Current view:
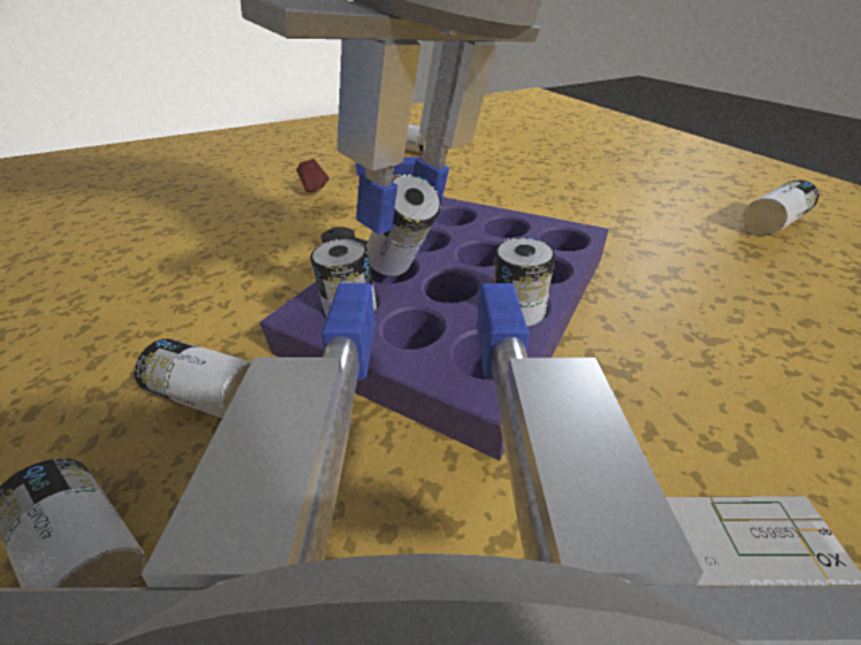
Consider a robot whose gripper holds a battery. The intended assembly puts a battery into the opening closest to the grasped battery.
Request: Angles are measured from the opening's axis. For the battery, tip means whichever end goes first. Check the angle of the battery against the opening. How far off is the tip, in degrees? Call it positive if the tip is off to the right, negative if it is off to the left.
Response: -17°
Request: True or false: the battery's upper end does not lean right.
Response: false
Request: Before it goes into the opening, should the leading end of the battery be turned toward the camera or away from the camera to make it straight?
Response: toward
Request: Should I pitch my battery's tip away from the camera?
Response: No.
